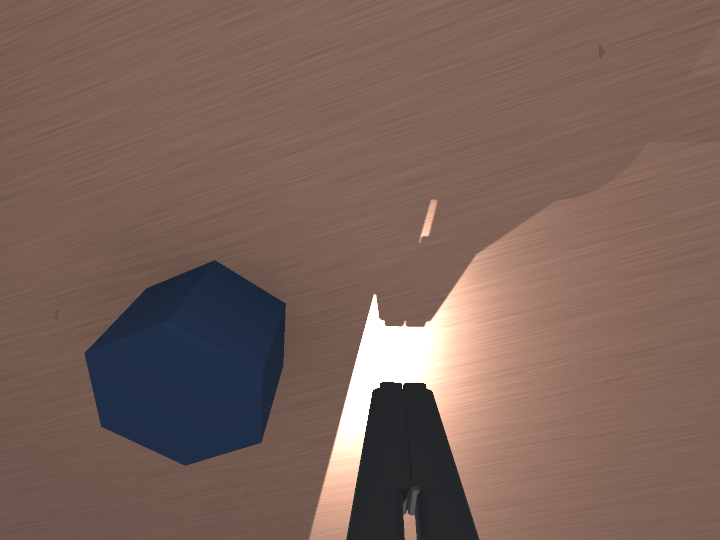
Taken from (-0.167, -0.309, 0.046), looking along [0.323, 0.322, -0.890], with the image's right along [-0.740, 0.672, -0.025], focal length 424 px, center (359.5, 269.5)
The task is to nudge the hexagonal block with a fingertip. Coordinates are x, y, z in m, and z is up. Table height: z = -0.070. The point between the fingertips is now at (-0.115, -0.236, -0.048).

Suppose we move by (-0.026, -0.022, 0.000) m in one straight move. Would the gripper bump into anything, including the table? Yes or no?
No

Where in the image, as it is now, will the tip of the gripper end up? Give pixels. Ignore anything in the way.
(426, 296)

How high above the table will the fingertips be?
0.022 m
